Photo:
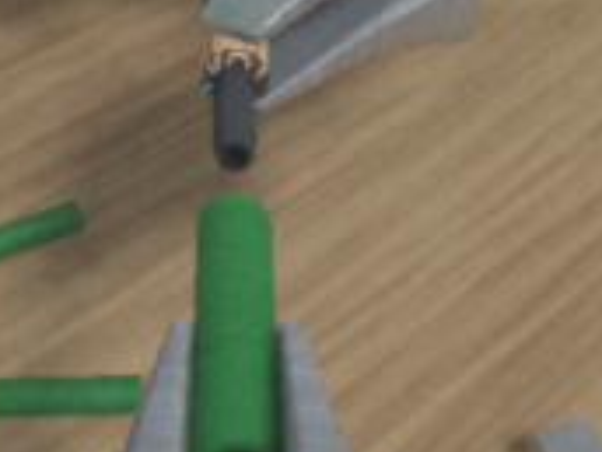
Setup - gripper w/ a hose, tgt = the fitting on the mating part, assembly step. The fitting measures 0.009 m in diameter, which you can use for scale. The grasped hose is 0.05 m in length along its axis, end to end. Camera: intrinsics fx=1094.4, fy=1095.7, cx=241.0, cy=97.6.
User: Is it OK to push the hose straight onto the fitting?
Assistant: Yes. It's lined up and straight, so guide it straight on.
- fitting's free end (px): [234, 157]
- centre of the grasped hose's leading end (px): [234, 222]
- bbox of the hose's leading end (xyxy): [197, 193, 271, 250]
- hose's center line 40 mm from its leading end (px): [235, 411]
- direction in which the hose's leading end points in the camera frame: [-0.01, -0.56, 0.83]
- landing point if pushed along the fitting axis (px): [233, 157]
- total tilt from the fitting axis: 0°
